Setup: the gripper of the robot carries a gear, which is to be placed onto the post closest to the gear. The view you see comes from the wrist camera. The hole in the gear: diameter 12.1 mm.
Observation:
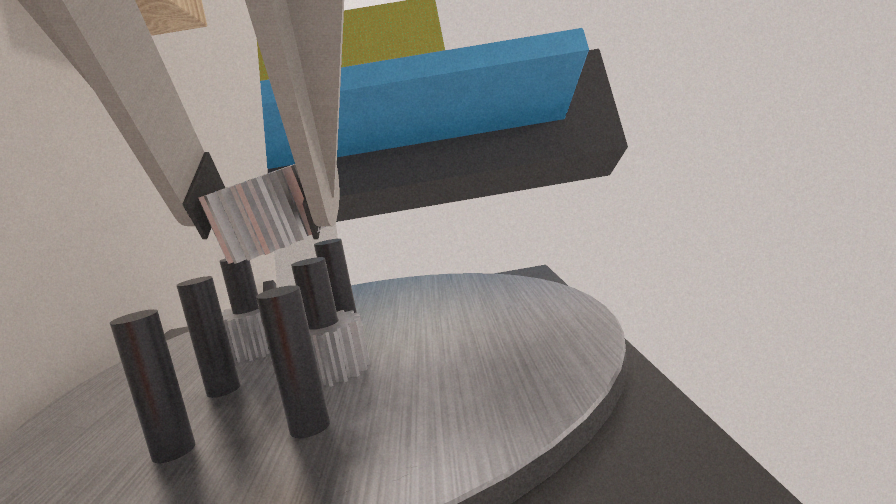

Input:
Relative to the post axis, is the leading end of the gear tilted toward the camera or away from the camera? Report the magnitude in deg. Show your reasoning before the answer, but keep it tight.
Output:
If it were straight, the gear would be seen about 83° from end-on
It's seen about 83° from end-on
Its rear end leans 83 - 83 = 0°
=> 0°
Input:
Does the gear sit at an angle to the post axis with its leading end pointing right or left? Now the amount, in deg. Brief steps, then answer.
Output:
Leading end at [278, 242]
10 mm back along its center line: [263, 209]
If it were straight, that would be at [269, 207]
The difference has a component of 6.4 px left
At about 3.82 px/mm, that's 6.4 / 3.82 = 1.7 mm
Its rear end leans asin(1.7 / 10) = 10° that way, so its leading end points right
=> Right, 10°
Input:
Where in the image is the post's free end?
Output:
[278, 291]
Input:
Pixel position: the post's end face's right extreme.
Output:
[299, 286]
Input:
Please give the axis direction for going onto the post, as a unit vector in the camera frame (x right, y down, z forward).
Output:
[0.16, 0.97, 0.20]
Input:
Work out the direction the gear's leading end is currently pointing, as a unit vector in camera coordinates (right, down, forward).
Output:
[0.32, 0.92, 0.25]
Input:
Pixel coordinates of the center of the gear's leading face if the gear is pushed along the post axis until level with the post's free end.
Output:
[288, 288]
